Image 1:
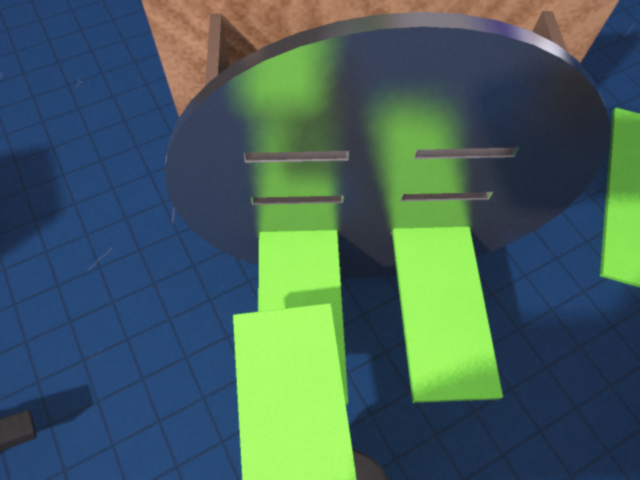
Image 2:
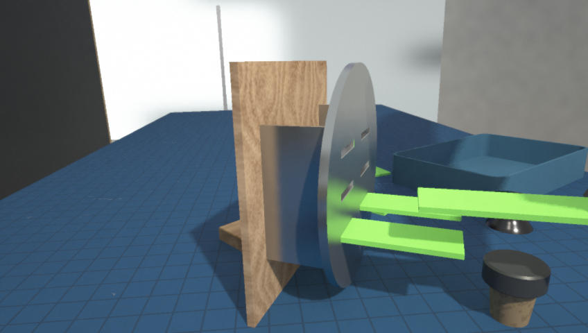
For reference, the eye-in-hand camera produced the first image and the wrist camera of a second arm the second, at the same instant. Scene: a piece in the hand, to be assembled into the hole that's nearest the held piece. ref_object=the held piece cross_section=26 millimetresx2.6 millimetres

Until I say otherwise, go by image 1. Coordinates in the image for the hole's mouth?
(297,200)
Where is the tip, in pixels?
(282,310)
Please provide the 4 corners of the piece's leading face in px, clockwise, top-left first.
(233,314), (330,303), (330,306), (234,317)
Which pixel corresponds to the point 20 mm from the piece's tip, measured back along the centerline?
(290,385)
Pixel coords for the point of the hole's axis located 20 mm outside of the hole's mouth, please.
(299,260)
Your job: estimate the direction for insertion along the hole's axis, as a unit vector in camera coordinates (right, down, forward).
[-0.04, -0.89, 0.45]
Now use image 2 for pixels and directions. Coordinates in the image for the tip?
(418,199)
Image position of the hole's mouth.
(347,190)
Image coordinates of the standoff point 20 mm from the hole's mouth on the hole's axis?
(387,193)
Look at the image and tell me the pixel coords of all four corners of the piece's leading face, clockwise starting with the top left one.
(417,187), (418,206), (418,212), (417,192)
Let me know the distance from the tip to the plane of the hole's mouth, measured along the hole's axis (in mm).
34.9 mm
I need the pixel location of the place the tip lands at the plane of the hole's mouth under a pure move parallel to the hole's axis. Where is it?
(345,192)
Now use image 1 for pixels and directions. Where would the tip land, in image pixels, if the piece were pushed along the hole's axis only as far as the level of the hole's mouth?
(281,199)
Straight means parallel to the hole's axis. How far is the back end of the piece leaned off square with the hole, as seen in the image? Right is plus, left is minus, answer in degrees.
5°
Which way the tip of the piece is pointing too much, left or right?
It points too much to the left.
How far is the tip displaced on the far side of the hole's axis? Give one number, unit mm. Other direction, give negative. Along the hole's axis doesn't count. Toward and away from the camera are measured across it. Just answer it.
-0.4
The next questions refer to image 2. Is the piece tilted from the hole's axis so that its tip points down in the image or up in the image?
Down
